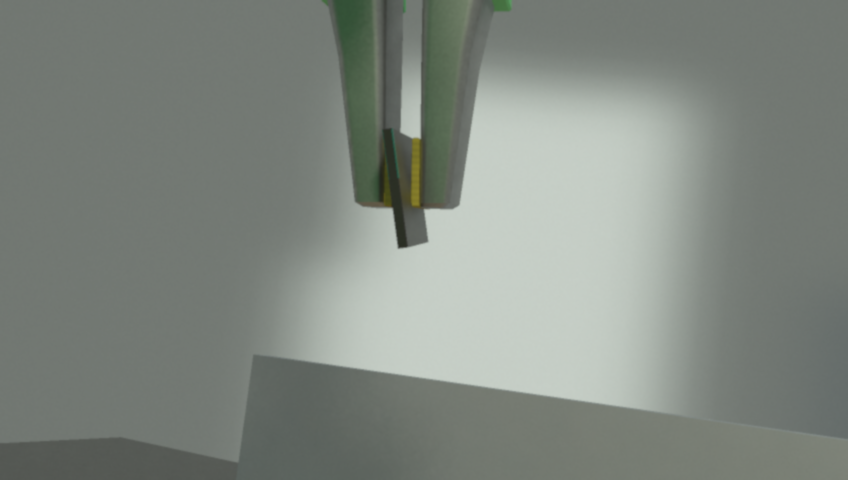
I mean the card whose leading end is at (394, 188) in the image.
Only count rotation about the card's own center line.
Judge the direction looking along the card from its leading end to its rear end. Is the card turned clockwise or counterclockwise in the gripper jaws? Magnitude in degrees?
Counterclockwise, 8.5°

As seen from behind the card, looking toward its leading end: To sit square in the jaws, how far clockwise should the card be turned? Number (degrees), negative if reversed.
-8.5
